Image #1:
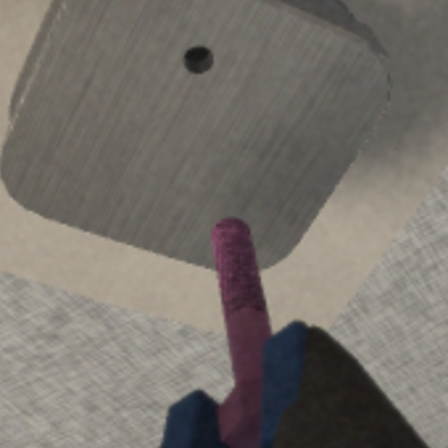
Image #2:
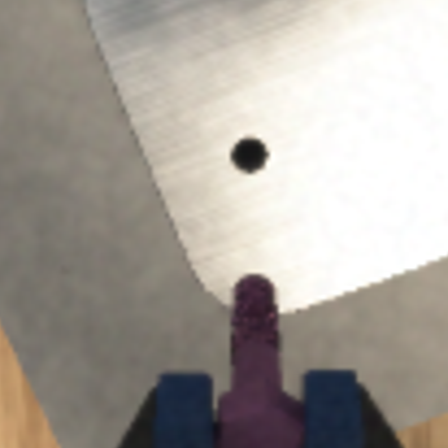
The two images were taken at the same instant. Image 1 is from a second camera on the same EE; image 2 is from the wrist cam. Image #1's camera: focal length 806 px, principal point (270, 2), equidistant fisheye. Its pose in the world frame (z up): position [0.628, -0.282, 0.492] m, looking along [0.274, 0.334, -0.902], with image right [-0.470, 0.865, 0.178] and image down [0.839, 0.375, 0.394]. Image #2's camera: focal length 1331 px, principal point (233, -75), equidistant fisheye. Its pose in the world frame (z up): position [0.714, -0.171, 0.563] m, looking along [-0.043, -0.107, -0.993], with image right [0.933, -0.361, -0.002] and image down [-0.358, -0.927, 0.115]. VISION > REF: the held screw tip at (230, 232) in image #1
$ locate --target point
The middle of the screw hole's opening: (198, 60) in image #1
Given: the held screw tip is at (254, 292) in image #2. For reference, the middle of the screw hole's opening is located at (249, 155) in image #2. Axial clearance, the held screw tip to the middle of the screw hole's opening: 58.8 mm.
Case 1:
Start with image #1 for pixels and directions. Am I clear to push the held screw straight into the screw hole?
No. Shift the held screw 1 mm right and 1 mm away from the camera. Then guide it straight in.
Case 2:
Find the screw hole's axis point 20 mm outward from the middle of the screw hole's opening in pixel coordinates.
(208, 107)
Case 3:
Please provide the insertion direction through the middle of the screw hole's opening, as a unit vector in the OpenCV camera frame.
[-0.18, -0.39, 0.90]
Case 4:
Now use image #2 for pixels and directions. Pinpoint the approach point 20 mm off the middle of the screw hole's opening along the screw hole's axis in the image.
(251, 190)
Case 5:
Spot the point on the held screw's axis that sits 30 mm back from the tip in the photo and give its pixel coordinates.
(257, 403)
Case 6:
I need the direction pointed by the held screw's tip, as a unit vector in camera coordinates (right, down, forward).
[0.00, -0.16, 0.99]
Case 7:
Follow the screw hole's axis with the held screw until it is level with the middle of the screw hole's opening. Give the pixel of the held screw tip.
(249, 164)
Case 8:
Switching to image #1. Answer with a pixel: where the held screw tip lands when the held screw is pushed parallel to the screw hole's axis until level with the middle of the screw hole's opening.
(193, 55)
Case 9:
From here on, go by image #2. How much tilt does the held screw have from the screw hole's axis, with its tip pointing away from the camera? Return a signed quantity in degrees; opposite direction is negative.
-2
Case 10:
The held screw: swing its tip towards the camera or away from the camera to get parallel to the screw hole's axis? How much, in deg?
away, 2 degrees
